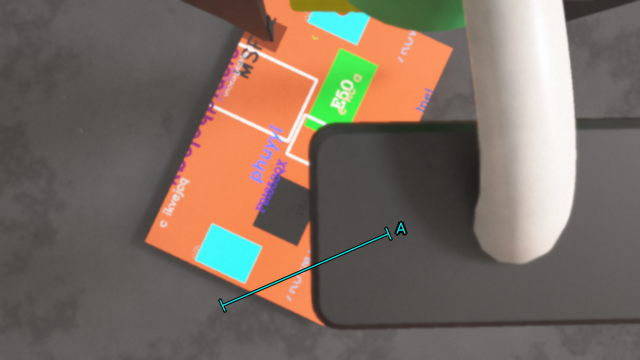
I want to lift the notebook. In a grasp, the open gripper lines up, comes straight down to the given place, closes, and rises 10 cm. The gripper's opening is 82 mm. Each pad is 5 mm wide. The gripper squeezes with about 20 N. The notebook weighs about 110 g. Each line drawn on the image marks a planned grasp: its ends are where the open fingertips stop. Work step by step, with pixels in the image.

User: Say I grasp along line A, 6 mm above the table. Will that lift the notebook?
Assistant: Open fingertips: (222, 305) and (388, 233)
Way in: clear.
The fingers overlap it by 5 mm from their tips.
They meet a corner or a slope.
That's too steep for friction to hold.
Answer: No.
